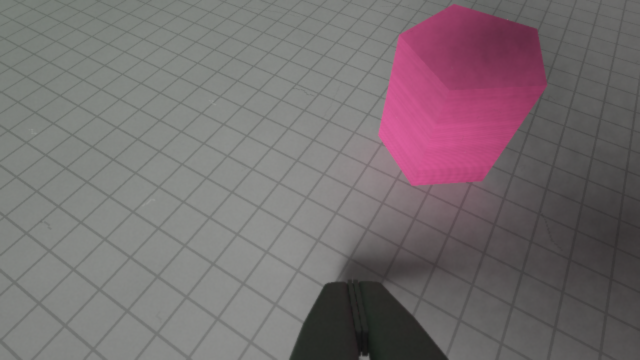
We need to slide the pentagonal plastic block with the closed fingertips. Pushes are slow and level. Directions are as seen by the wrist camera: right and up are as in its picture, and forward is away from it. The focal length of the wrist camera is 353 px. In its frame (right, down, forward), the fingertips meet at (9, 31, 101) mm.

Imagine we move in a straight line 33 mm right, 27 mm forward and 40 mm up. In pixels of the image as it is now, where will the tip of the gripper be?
(437, 156)

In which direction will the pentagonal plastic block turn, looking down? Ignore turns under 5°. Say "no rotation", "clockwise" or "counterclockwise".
no rotation

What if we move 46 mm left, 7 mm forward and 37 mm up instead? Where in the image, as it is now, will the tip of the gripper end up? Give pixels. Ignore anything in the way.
(199, 162)

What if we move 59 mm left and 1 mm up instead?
(145, 286)
